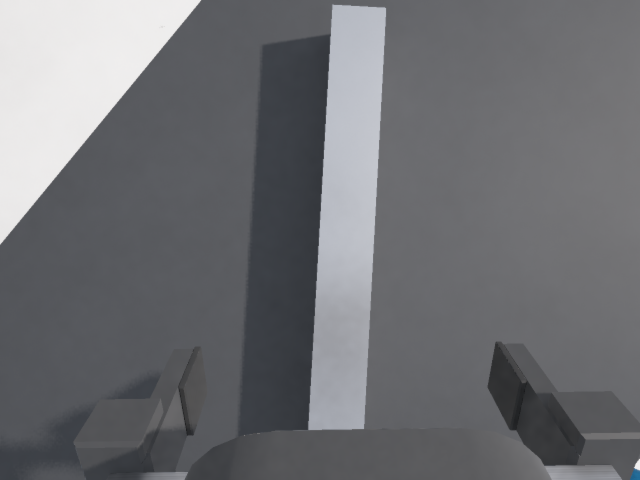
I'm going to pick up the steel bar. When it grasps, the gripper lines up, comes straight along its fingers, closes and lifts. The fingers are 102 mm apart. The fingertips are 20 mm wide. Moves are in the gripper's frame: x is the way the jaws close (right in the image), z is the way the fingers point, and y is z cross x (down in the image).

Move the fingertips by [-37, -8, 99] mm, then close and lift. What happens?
A finger hits the steel bar on the way in.

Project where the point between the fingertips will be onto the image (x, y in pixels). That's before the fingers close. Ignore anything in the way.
[269, 239]
